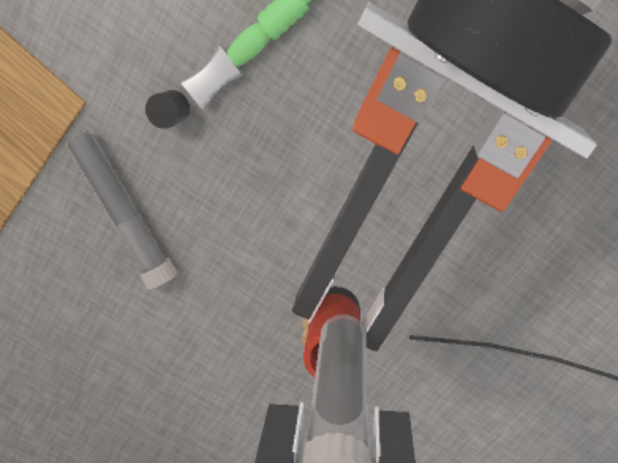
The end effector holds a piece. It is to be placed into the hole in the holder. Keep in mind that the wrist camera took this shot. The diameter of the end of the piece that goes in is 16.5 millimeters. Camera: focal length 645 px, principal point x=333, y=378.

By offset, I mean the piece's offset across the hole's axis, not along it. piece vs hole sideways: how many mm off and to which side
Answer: 3.9 mm, right
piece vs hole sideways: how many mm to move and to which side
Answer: 3.9 mm, left
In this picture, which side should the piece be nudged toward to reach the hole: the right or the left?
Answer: It should be nudged toward the left.
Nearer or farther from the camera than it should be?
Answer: nearer
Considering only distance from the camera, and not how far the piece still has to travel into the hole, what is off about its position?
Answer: It is too close to the camera
